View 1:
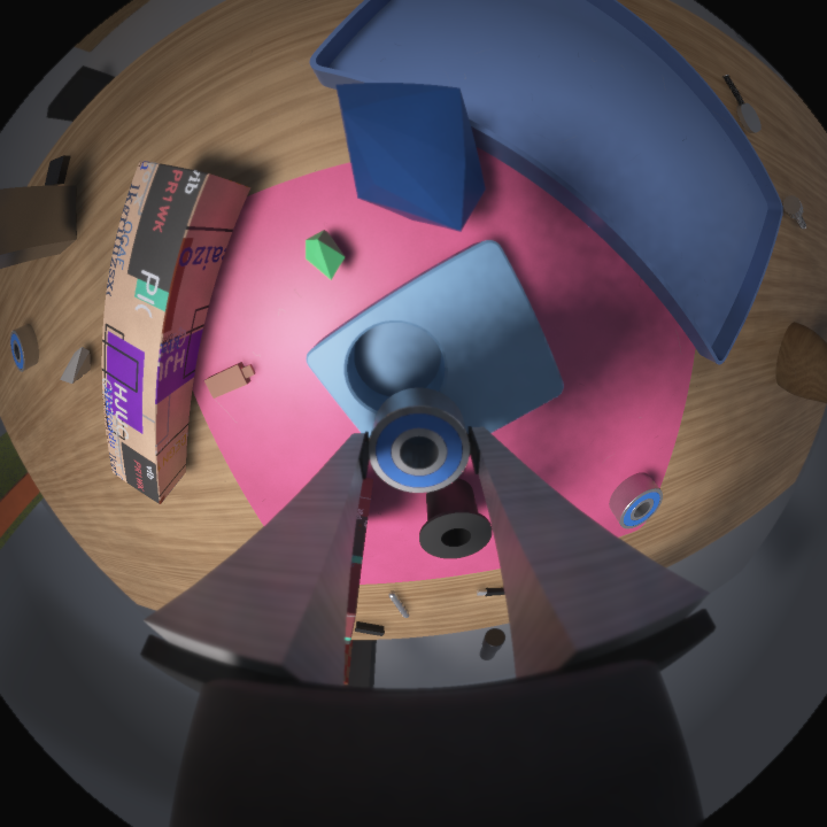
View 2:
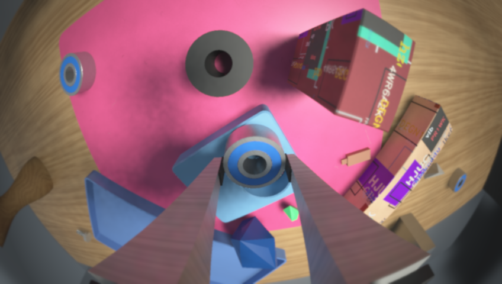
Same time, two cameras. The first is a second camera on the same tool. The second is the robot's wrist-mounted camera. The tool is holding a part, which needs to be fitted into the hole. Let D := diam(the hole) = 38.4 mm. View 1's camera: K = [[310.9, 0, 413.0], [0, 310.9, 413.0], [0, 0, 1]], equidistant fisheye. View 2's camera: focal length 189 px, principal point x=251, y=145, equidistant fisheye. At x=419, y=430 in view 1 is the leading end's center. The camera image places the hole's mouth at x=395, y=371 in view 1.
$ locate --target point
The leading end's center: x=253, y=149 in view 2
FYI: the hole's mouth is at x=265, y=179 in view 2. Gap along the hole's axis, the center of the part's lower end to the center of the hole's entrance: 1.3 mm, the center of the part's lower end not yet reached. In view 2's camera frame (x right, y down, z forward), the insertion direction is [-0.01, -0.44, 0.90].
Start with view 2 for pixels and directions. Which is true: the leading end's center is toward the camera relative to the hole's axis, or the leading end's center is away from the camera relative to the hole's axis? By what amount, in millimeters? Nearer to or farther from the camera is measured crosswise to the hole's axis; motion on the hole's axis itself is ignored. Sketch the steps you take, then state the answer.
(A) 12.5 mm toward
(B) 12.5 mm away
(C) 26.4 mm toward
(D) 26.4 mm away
View 2: leading end at x=253, y=149, hole at x=265, y=179
View 1: leading end at x=419, y=430, hole at x=395, y=371
Let g be the gap along the axis, d the offset away from view 2's camera, and s the offset to the right in view 2
s ≈ -6.6 mm
In view 2 it looks -20.6 mm out along the axis: 0.59 g + 0.8 d + 0.03 s = -20.6
In view 1 it looks 23.0 mm out along the axis: 0.35 g - 0.91 d + 0.22 s = 23.0
Solving: g = 1.2 mm, d = -26.4 mm
Answer: C
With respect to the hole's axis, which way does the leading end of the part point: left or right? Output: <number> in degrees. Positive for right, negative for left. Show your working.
Leading end at x=253, y=149
10 mm back along its center line: x=254, y=157
If it were straight, that would be at x=253, y=157
The difference has a component of 0.4 px right
At about 1.59 px/mm, that's 0.4 / 1.59 = 0.3 mm
Its rear end leans asin(0.3 / 10) = 2° that way, so its leading end points left
Answer: -2
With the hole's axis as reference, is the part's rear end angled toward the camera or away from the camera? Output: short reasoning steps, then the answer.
Leading end at x=253, y=149
10 mm back along its center line: x=254, y=157
If it were straight, that would be at x=253, y=157
The difference has a component of 0.8 px away from the camera
At about 1.38 px/mm, that's 0.8 / 1.38 = 0.6 mm
Its rear end leans asin(0.6 / 10) = 3° that way, so its leading end points toward the camera
Answer: Away
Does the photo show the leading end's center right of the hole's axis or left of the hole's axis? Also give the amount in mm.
Left, 6.6 mm
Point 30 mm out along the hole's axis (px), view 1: x=391, y=406
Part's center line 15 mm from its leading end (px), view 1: x=419, y=449
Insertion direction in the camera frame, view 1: [-0.01, -0.47, 0.88]
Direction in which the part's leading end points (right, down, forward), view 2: [-0.04, -0.49, 0.87]
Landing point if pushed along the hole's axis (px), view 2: x=253, y=149
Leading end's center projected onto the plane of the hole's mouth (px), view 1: x=419, y=428
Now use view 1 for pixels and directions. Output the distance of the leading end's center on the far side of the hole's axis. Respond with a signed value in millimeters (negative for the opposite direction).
+25.3
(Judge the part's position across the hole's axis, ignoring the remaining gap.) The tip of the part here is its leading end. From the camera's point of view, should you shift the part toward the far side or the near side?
The near side
